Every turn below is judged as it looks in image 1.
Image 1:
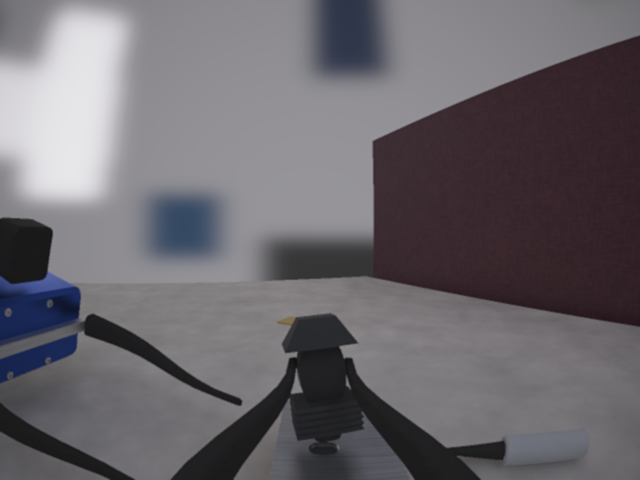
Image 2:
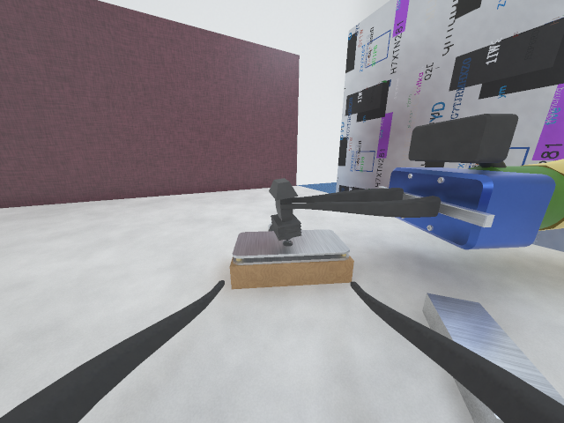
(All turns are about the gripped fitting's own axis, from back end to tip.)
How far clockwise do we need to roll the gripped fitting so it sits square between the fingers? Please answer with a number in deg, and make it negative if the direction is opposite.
+10
